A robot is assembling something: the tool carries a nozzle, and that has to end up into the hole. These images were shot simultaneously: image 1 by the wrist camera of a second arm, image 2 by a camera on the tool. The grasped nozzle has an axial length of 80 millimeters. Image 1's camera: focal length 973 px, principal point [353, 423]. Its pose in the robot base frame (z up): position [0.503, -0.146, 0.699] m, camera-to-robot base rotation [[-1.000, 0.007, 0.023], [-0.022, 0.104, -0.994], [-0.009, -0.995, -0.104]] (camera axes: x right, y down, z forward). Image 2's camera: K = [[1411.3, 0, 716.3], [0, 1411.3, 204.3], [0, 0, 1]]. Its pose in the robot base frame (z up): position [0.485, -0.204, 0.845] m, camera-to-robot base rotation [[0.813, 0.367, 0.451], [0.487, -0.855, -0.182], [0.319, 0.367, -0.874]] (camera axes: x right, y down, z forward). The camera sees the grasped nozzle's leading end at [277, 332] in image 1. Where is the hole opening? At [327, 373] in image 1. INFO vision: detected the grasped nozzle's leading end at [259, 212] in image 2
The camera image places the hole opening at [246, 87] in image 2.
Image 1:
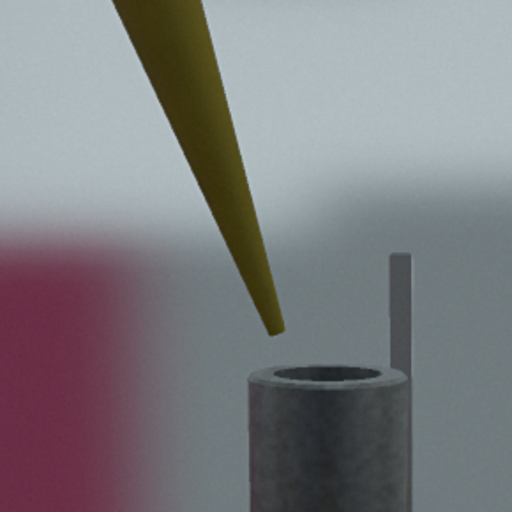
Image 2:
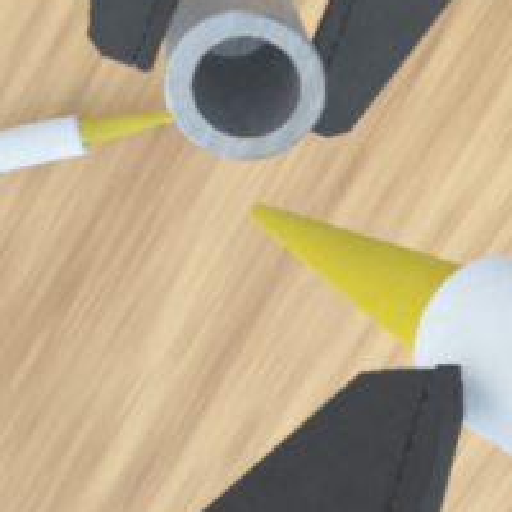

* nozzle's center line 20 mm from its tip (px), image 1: [214, 157]
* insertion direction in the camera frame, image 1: [0.00, 0.98, 0.19]
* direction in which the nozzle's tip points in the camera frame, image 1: [0.30, 0.89, 0.35]
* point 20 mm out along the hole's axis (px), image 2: [257, 133]
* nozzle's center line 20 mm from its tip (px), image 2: [346, 259]
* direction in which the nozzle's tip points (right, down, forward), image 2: [-0.65, -0.22, 0.72]
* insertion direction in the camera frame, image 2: [-0.35, -0.29, 0.89]
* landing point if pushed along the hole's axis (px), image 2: [257, 204]
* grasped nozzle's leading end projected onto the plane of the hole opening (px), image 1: [277, 359]
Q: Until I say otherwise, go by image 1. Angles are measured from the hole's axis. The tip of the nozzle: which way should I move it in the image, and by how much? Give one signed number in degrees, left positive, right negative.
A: 18°
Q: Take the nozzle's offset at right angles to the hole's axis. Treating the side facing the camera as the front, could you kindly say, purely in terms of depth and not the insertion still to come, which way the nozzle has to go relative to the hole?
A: Toward the front
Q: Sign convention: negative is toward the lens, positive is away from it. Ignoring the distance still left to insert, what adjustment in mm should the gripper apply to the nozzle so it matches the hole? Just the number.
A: -11.8
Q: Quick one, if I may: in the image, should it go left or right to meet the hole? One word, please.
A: right
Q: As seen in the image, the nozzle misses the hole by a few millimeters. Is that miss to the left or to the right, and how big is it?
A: To the left, 5.4 mm
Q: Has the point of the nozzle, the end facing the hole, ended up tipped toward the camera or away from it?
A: Away from it
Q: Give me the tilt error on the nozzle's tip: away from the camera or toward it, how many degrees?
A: Away from the camera, 10°
